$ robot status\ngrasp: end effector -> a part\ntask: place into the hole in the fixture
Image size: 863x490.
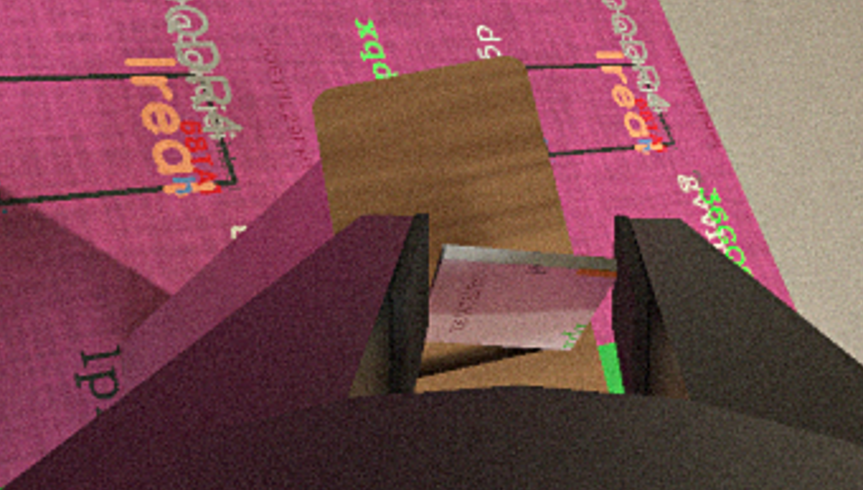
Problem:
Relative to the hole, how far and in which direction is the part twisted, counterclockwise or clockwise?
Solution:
It's twisted 13° clockwise.

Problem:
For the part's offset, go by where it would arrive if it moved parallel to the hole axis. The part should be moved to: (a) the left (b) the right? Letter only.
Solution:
a

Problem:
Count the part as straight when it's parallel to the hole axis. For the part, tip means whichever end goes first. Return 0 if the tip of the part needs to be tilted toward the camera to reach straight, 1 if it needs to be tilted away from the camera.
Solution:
1

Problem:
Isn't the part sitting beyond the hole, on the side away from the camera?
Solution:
No

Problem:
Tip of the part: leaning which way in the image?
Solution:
Left

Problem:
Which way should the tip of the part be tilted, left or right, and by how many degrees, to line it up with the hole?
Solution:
Right, 10 degrees
